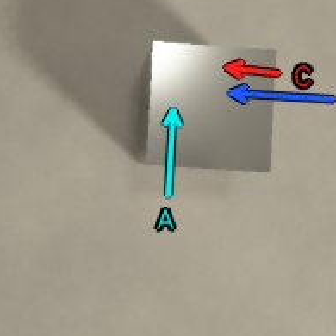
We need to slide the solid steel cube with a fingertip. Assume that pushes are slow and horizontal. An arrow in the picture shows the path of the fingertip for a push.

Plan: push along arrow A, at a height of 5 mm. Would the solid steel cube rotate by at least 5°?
Yes
